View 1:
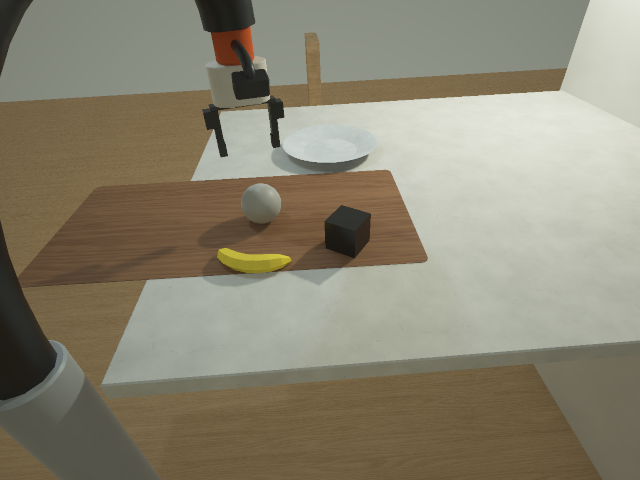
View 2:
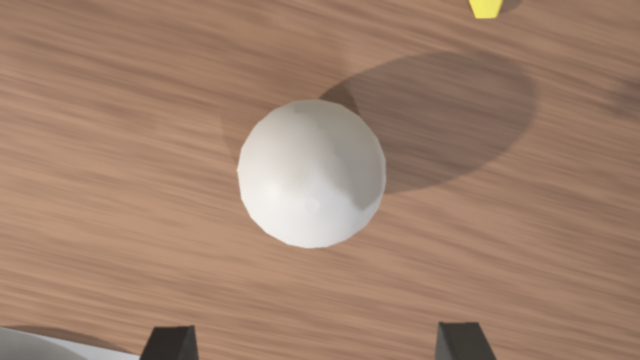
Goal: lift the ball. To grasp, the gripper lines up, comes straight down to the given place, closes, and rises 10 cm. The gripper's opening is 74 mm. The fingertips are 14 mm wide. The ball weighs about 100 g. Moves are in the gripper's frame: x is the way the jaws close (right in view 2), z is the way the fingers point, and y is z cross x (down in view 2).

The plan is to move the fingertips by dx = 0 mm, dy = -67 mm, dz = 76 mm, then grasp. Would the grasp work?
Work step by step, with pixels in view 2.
Open fingertips: (222, 79) and (404, 77)
Their height above the table: 48 mm
Way in: clear.
Between the pads: nothing. They close 9 mm to the side of it.
Answer: No.

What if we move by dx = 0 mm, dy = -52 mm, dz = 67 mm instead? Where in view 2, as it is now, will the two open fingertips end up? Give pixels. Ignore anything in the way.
(222, 121) and (406, 119)
